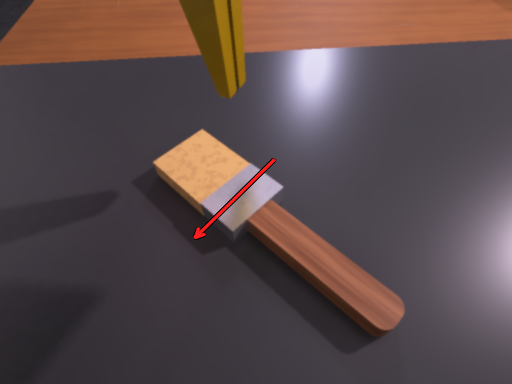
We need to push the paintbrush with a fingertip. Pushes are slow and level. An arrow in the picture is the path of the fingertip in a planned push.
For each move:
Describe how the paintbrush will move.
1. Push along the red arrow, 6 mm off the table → It slides, and turns counterclockwise by about 40° (seen from above).
